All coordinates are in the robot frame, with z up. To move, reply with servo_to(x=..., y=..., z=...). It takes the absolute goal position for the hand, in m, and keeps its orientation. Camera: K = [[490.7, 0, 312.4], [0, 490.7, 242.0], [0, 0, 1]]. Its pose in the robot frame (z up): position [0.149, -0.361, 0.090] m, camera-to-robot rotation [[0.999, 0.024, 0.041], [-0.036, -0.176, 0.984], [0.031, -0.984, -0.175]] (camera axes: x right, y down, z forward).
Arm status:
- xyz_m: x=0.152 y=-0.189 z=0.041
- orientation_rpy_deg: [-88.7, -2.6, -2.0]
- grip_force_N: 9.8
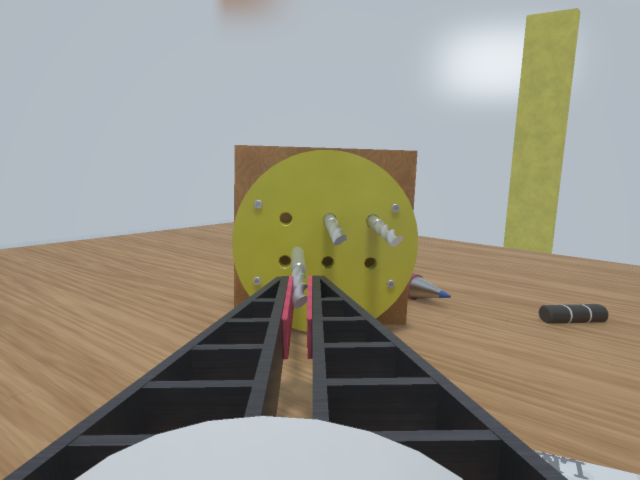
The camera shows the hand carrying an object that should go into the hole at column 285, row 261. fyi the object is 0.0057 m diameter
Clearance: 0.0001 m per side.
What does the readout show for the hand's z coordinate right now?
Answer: 0.041
